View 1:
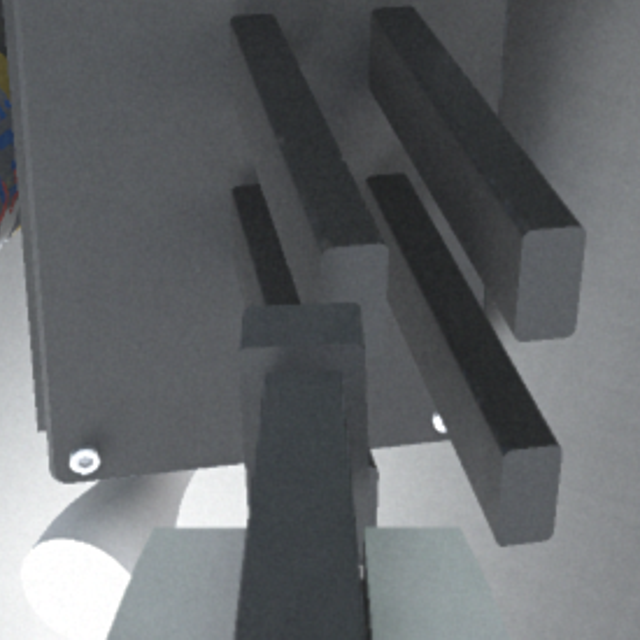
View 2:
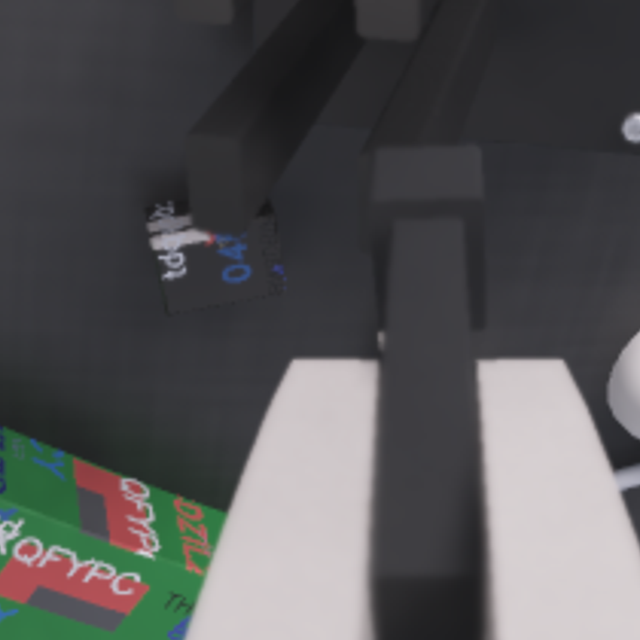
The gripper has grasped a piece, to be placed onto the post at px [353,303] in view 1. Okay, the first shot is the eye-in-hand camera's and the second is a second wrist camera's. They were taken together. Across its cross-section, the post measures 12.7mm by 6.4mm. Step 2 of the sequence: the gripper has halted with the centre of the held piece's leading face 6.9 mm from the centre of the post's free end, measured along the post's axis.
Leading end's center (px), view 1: x=305, y=388
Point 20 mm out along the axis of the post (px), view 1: x=407, y=435
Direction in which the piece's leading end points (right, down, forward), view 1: [0.00, -0.26, 0.97]
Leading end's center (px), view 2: x=429, y=213
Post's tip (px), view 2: x=387, y=207
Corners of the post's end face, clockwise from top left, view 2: x=357, y=152, x=417, y=158, x=415, y=260, x=358, y=253
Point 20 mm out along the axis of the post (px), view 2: x=340, y=311
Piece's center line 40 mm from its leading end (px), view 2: x=429, y=537
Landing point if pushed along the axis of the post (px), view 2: x=441, y=180
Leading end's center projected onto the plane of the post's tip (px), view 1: x=292, y=345
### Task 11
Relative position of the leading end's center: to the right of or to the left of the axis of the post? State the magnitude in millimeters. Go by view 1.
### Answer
Left, 6.8 mm
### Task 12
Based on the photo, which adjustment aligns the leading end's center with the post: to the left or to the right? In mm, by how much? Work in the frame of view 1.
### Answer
Right, 6.8 mm
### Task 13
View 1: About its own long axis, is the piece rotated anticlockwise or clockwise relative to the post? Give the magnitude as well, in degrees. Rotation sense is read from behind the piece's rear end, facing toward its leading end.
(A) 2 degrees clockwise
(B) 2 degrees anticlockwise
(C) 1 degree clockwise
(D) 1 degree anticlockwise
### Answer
B
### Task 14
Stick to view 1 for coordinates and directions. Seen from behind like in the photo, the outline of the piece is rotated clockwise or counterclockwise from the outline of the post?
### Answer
counterclockwise
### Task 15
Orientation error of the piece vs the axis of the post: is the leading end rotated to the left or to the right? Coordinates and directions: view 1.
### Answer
Right
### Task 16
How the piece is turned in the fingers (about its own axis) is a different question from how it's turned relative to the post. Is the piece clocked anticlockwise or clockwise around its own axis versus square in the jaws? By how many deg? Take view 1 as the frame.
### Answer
Anticlockwise, 2 degrees
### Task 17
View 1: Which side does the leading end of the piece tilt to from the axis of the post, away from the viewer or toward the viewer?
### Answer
Away
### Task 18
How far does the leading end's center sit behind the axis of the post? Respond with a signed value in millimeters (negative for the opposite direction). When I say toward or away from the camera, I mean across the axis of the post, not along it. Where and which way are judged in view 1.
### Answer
2.0
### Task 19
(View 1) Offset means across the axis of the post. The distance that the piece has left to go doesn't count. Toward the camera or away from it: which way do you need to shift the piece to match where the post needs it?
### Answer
Toward
